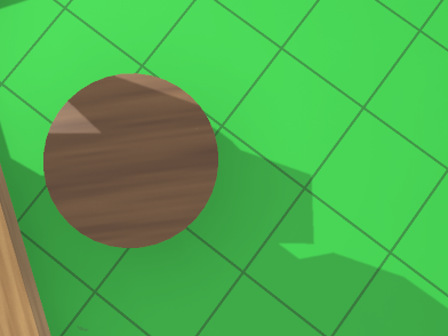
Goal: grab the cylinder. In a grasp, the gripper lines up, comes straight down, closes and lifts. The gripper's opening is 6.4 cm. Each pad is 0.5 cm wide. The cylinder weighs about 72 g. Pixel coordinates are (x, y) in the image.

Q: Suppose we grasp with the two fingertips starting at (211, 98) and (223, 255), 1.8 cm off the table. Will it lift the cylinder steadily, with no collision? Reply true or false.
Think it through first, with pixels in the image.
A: Way in: clear.
The fingers overlap it by 1.7 cm from their tips.
They only catch its edge, so the first finger pushes it aside.
Answer: false
